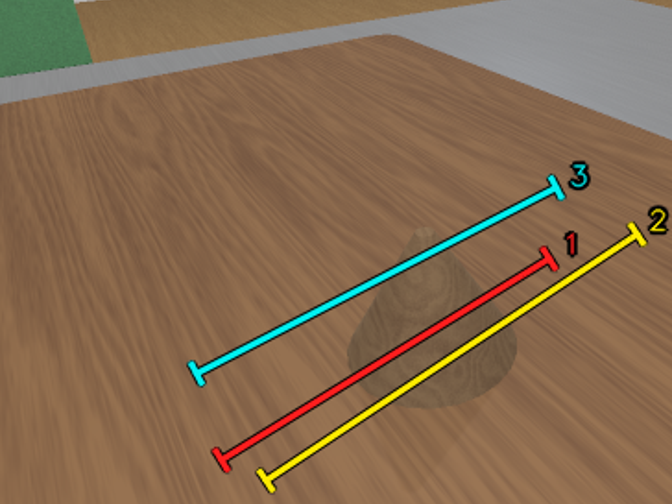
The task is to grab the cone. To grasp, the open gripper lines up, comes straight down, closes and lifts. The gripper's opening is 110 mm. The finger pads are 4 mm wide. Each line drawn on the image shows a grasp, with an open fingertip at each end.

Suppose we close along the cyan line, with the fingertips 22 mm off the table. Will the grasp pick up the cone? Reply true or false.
false
